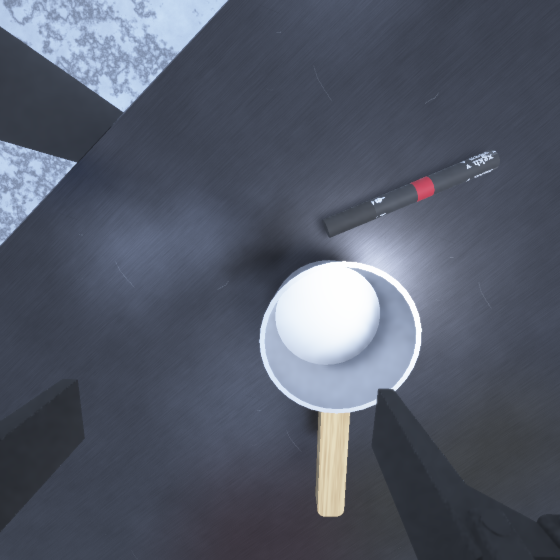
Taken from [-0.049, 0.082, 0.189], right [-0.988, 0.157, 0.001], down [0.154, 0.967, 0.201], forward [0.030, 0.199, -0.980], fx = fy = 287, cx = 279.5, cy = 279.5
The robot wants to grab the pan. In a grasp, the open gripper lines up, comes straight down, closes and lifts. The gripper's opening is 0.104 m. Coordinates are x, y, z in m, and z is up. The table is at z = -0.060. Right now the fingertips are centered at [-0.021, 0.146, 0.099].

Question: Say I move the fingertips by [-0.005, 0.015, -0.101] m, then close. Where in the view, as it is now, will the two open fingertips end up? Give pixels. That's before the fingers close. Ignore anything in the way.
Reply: [191, 335] and [338, 339]

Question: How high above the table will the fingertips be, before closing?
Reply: 0.058 m

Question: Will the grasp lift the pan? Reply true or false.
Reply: false
